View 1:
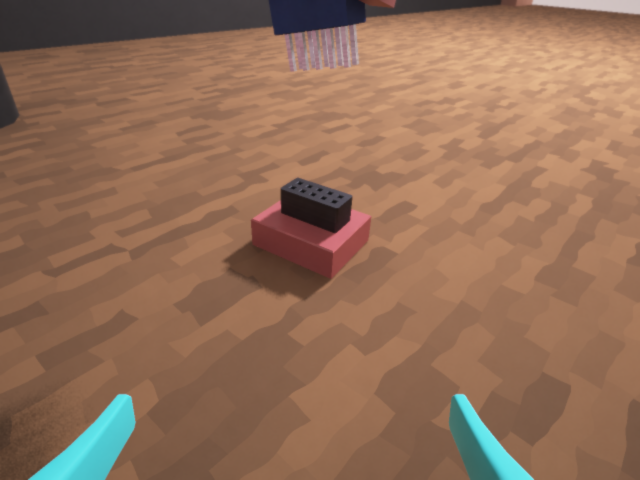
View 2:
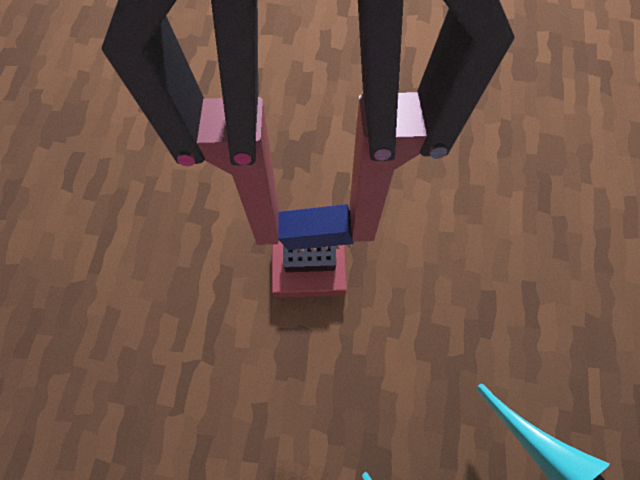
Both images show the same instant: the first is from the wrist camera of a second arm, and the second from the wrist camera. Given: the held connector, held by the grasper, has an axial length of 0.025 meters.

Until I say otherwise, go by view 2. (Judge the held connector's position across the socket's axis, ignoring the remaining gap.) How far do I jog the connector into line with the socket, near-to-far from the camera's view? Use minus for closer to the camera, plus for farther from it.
+11 mm
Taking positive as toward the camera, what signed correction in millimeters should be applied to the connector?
-11 mm
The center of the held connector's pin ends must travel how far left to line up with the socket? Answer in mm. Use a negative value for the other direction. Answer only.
8
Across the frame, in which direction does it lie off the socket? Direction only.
right
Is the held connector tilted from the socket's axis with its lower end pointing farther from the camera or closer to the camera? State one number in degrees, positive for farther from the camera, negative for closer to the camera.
0.0
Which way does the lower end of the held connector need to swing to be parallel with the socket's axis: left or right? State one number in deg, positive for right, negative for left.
-11.7
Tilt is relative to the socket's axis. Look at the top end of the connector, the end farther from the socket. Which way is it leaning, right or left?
Left
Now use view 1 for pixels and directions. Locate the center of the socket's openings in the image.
[316, 191]
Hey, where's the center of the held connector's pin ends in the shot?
[323, 68]
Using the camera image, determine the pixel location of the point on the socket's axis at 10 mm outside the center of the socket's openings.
[317, 169]
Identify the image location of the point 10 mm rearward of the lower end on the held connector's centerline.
[319, 33]
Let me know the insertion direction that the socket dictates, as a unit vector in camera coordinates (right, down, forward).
[-0.04, 0.82, 0.57]
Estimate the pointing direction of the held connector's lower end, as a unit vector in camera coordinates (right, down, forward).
[0.13, 0.87, 0.47]
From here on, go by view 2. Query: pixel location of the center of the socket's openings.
[309, 254]
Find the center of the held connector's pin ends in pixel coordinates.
[325, 242]
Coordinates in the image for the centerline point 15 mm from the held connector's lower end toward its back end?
[318, 230]
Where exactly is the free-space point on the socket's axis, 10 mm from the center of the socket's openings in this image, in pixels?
[309, 248]
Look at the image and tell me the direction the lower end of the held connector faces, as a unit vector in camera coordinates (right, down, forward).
[0.20, 0.31, 0.93]
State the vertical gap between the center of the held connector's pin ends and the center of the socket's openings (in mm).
51
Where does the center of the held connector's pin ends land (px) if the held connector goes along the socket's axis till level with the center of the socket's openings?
[324, 272]
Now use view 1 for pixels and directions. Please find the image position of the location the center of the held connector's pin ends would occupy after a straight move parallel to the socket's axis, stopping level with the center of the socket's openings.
[318, 207]
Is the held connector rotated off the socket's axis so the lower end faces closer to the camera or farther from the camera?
Closer
